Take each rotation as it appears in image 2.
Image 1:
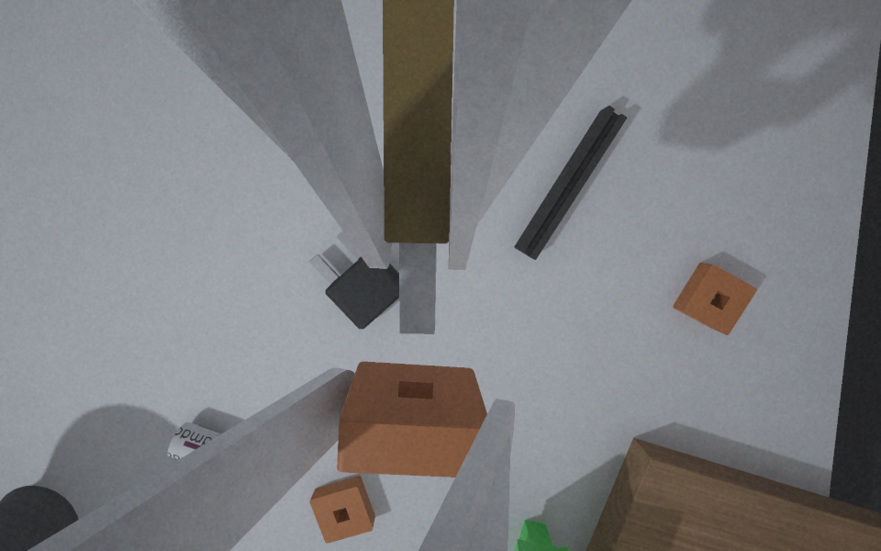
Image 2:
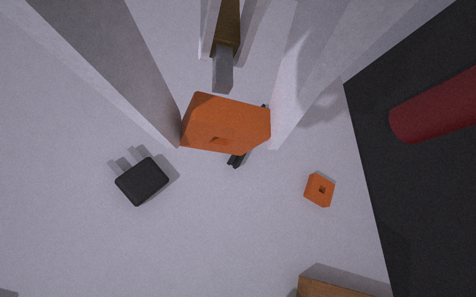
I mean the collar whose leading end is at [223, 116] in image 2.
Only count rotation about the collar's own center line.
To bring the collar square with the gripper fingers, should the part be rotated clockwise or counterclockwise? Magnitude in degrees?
counterclockwise, 22 degrees
